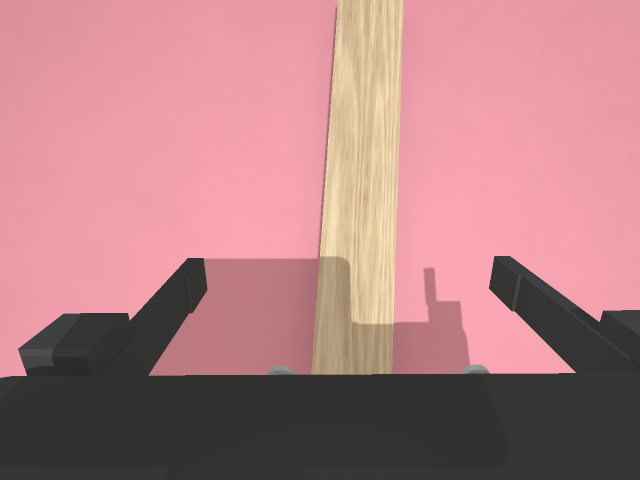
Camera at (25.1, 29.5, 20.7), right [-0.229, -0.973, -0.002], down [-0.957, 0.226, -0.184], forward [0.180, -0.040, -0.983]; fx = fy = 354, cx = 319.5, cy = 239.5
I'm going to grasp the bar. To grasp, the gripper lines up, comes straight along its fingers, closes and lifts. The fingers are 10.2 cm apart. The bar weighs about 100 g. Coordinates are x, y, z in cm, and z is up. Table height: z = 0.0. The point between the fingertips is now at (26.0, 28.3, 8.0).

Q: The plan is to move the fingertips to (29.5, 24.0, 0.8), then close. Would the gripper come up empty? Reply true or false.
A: false
